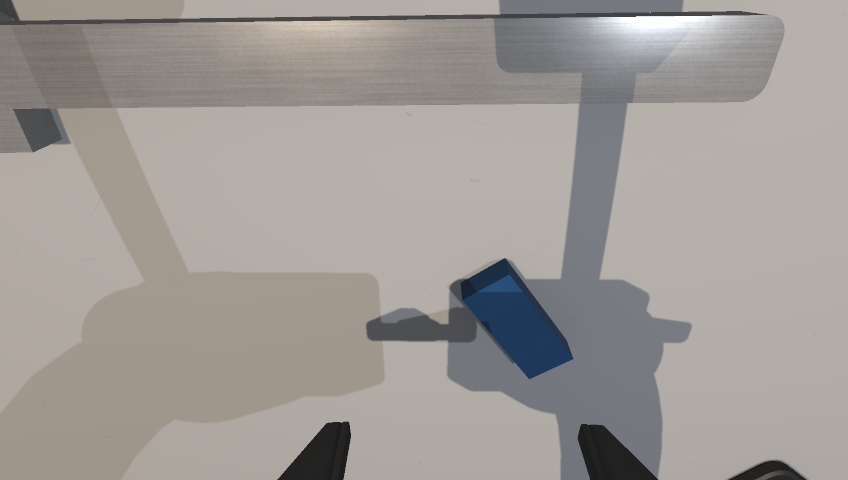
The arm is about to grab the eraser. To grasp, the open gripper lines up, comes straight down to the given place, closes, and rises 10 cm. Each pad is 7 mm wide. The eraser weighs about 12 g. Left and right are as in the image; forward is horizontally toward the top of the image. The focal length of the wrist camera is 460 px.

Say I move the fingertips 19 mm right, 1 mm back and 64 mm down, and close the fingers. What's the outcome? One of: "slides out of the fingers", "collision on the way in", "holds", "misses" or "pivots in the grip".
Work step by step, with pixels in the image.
Open fingertips: (417, 300) and (581, 301)
Their height above the table: 5 mm
Way in: clear.
The fingers overlap it by 7 mm from their tips.
Width at the pads: 31 mm
Once gripped, the pads press on it about 15° from head-on.
Weight: about 12 g
Center of mass: (517, 321), 13 mm horizontally from the middle of where it's gripped
The pads can hold that.
Answer: holds
